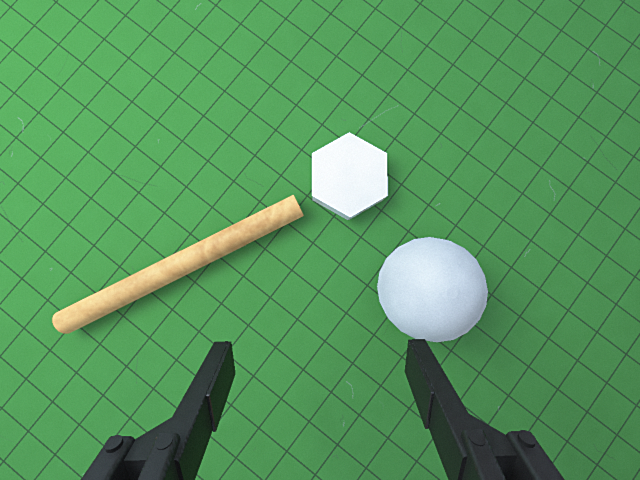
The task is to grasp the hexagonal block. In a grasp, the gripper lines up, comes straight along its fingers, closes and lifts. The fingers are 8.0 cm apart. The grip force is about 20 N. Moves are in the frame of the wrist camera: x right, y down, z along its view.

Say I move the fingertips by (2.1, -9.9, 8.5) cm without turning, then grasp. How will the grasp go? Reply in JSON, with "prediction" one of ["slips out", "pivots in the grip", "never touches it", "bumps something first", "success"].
{"prediction": "success"}

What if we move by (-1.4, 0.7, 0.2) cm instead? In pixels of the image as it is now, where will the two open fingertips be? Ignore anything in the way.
(205, 370) and (375, 368)

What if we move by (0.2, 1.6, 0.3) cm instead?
(239, 389) and (407, 387)

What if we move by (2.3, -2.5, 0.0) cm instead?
(283, 304) and (455, 302)

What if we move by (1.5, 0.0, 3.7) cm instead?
(277, 332) and (413, 331)

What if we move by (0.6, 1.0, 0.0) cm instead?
(247, 378) and (419, 376)

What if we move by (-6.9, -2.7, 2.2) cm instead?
(117, 291) and (266, 289)

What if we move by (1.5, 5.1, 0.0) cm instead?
(266, 467) and (438, 465)

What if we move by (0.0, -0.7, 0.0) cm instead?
(233, 342) and (406, 340)
